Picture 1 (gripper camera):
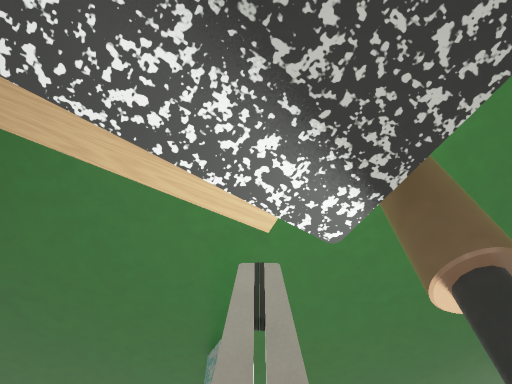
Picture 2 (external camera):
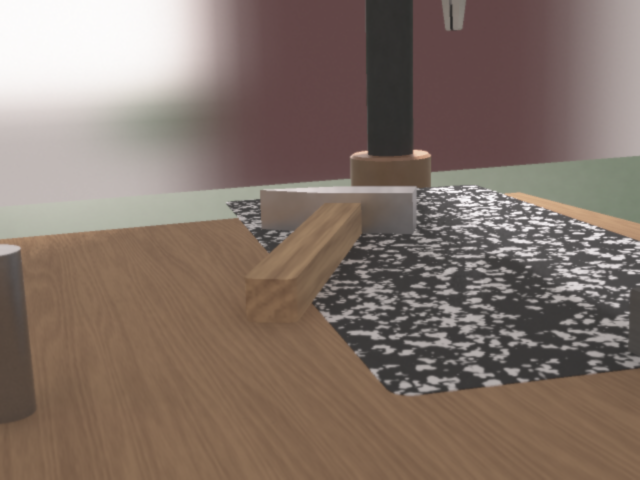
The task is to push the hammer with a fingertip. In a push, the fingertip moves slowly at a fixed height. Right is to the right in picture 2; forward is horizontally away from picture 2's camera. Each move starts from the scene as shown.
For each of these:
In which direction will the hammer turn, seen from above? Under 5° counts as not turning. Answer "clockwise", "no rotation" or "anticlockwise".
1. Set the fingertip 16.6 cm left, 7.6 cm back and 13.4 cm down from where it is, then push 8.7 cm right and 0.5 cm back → no rotation
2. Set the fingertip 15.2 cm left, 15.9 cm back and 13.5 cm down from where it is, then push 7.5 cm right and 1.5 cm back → anticlockwise
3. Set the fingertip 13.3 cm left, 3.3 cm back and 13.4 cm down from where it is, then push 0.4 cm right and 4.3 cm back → anticlockwise
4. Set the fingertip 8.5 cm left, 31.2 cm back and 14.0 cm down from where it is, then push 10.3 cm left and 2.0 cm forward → clockwise
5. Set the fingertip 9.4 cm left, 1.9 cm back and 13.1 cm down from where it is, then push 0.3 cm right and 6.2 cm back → no rotation
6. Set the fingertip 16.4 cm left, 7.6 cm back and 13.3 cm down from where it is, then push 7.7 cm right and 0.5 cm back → no rotation
